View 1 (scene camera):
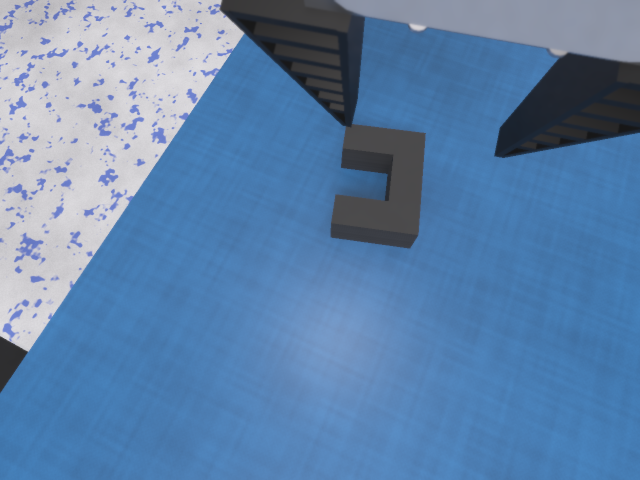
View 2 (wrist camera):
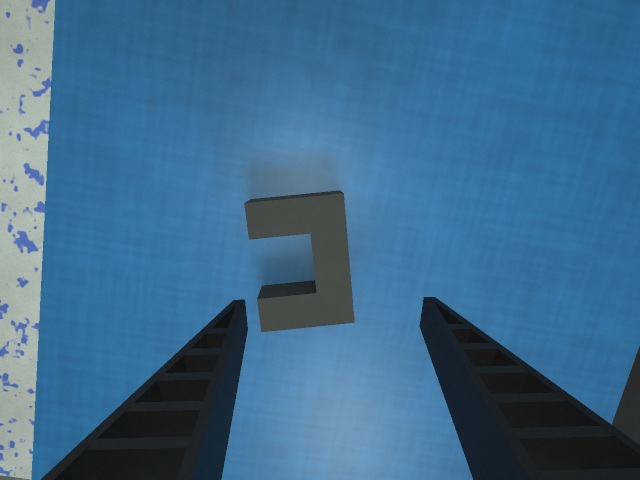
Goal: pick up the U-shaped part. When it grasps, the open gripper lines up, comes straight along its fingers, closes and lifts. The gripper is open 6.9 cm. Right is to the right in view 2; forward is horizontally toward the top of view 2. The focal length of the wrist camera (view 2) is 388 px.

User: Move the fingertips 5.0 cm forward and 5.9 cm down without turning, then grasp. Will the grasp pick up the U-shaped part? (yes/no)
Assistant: no

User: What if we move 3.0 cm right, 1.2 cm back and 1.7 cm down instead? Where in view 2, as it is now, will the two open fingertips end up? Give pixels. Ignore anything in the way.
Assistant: (321, 325) and (475, 322)

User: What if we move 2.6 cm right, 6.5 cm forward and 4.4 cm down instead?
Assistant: (311, 148) and (455, 148)

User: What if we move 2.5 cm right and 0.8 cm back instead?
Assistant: (309, 333) and (481, 330)

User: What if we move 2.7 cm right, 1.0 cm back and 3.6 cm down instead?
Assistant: (313, 305) and (453, 303)

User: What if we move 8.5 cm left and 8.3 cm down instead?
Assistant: (124, 263) and (241, 262)

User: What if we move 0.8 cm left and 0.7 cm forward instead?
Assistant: (225, 298) and (402, 295)

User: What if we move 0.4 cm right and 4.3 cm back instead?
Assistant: (261, 414) and (426, 410)

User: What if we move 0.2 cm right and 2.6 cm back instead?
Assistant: (253, 376) and (422, 372)
